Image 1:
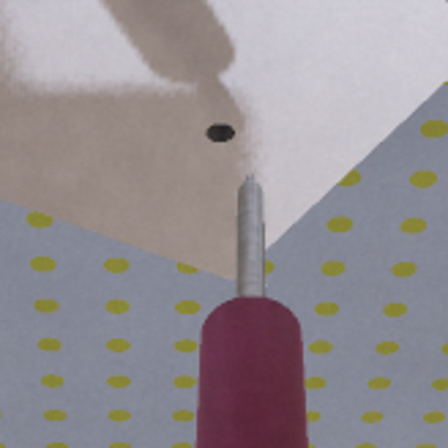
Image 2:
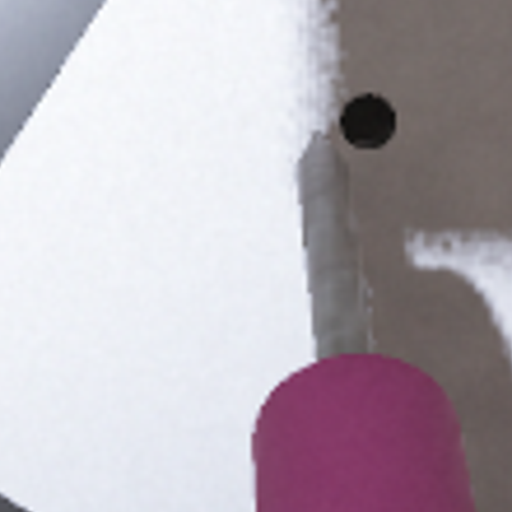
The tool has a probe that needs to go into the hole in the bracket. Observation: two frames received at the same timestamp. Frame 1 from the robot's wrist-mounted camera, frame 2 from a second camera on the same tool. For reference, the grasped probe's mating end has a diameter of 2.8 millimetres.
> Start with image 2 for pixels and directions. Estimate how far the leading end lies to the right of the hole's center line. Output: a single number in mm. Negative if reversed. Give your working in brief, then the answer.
Leading end at (317, 133), hole at (368, 122)
Gap along the axis ≈ 6.1 mm
Pushed straight in, it lands at (311, 122)
Its miss has a component of 56.9 px to the left
Scale that way ≈ 17.66 px/mm
Offset = 56.9 / 17.66 = 3.2 mm
So: -3.2
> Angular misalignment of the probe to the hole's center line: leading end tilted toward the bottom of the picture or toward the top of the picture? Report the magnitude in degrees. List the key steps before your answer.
Leading end at (317, 133)
30 mm back along its center line: (355, 440)
If it were straight, that would be at (355, 207)
The difference has a component of 241.0 px toward the bottom of the picture
At about 22.44 px/mm, that's 241.0 / 22.44 = 10.7 mm
Its rear end leans asin(10.7 / 30) = 21° that way, so its leading end points toward the top of the picture
So: 21 degrees up
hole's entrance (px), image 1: (220, 133)
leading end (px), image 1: (250, 174)
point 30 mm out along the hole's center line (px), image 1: (221, 363)
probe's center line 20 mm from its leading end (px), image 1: (251, 276)
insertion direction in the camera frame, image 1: [-0.04, -0.75, 0.66]
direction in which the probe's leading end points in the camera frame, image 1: [-0.04, -0.46, 0.89]
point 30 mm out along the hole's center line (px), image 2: (417, 189)
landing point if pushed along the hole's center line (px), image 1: (249, 132)
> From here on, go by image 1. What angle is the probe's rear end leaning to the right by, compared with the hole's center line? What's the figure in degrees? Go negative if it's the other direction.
-1
